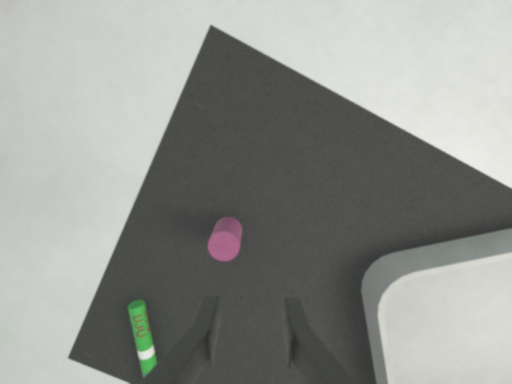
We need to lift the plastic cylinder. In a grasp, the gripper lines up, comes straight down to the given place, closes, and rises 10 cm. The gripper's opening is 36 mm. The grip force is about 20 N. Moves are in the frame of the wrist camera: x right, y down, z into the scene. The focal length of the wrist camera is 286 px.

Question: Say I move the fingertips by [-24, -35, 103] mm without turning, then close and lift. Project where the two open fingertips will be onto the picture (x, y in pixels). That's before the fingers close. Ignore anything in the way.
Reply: [208, 226] and [246, 227]

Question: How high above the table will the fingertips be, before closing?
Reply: 19 mm

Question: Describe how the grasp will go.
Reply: It's held firmly, and lifts cleanly.

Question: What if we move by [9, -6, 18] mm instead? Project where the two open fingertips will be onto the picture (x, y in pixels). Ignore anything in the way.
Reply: [238, 287] and [293, 288]

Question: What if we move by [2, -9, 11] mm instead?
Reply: [226, 287] and [284, 288]
